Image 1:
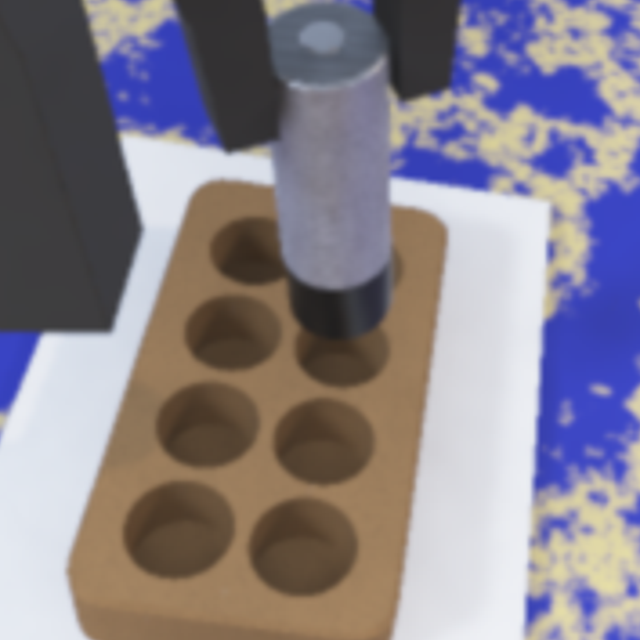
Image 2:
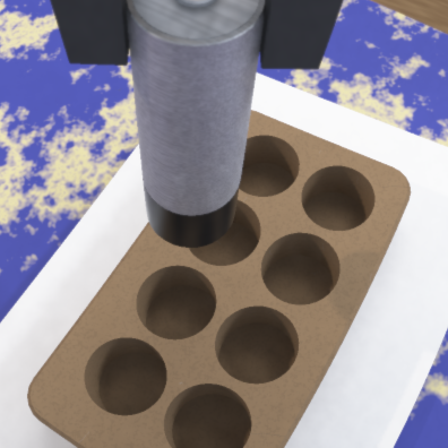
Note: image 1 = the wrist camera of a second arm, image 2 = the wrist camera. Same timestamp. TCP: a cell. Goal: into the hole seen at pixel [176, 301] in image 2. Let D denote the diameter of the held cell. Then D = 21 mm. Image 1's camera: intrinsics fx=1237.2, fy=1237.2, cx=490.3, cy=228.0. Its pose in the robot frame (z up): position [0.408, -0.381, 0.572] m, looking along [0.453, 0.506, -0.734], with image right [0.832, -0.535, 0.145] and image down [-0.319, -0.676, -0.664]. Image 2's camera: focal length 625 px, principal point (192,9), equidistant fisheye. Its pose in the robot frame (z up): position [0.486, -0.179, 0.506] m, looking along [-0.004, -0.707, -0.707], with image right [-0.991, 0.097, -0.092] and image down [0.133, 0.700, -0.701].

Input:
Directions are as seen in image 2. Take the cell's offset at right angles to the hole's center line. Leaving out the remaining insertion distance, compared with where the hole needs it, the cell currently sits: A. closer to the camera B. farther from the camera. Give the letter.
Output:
B
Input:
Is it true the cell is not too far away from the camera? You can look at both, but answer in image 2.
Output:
No
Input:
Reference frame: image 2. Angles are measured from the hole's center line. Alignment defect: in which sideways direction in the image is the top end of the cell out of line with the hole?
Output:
Right
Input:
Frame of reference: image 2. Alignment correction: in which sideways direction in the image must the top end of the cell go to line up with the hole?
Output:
Left
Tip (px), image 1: (340,298)
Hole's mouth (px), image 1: (342,348)
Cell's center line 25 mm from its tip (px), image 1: (335,220)
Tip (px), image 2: (190,208)
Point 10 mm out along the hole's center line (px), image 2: (171,290)
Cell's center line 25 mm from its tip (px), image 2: (192,153)
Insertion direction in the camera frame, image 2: [0.09, 0.70, 0.71]
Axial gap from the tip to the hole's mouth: 35.8 mm
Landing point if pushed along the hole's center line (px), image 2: (202,262)
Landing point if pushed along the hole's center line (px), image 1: (331,397)
